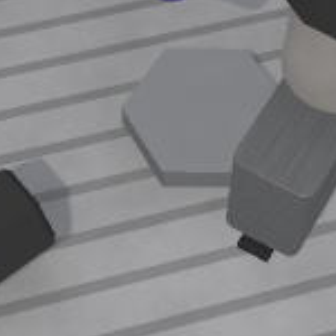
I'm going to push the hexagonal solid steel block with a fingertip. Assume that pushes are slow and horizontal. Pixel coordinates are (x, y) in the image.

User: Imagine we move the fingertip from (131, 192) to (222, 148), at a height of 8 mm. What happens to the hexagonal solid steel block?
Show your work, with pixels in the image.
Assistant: In the image, it goes mostly right.
The center of mass is at (205, 116).
The push's line passes below the center of mass.
Pushing right, below the center of mass, turns it counterclockwise.
Answer: It slides, and turns counterclockwise by about 35° (seen from above).
